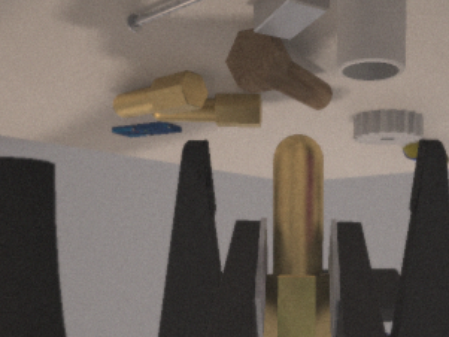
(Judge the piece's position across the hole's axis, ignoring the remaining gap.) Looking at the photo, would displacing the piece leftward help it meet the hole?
No
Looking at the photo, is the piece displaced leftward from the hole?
Yes
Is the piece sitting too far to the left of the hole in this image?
Yes
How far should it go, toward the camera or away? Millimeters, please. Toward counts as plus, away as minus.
+10.4 mm
